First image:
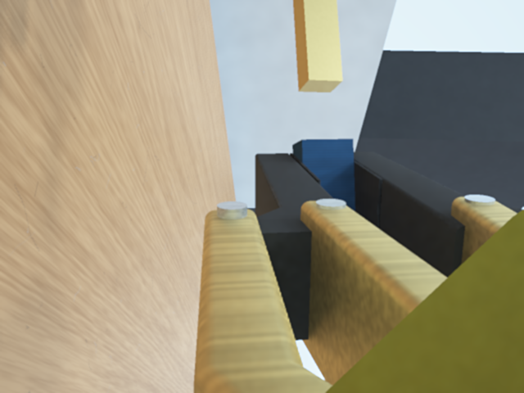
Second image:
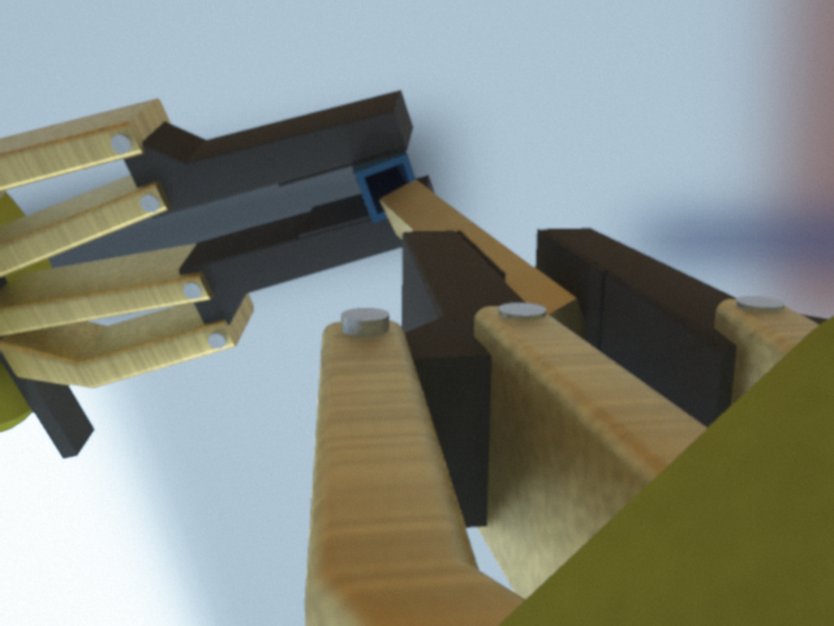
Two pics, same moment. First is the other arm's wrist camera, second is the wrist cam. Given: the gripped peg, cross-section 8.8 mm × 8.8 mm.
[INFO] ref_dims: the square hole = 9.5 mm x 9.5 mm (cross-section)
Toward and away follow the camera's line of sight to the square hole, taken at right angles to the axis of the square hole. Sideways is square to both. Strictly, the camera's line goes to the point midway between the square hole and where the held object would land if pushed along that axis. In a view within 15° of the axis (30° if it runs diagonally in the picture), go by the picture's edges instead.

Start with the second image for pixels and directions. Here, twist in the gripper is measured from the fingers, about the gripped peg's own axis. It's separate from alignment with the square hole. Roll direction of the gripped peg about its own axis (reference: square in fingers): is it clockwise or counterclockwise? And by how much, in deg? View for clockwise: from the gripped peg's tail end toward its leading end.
Counterclockwise, 26 deg
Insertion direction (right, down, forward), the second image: [-0.17, -0.41, 0.90]
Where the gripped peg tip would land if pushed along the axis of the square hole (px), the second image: (396, 188)
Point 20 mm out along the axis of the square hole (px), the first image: (319, 62)
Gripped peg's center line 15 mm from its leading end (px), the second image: (427, 226)

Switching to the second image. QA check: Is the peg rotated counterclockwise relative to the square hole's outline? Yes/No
Yes

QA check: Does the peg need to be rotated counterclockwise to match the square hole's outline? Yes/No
No
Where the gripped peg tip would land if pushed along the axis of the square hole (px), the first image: (321, 142)

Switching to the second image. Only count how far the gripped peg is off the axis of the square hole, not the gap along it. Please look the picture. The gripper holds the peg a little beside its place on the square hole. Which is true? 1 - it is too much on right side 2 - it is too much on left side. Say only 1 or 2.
1

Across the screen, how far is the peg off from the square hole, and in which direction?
1.2 mm to the right
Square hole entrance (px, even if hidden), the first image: (321, 141)
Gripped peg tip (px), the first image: (320, 86)

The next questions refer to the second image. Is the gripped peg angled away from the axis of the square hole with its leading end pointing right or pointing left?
Left

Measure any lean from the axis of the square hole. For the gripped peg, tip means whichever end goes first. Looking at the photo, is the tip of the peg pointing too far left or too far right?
It's pointing too far left.
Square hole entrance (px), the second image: (390, 189)
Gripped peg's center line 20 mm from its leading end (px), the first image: (315, 12)
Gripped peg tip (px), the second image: (406, 207)
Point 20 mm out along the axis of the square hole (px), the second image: (404, 216)
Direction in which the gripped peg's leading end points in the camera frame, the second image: [-0.30, -0.35, 0.89]
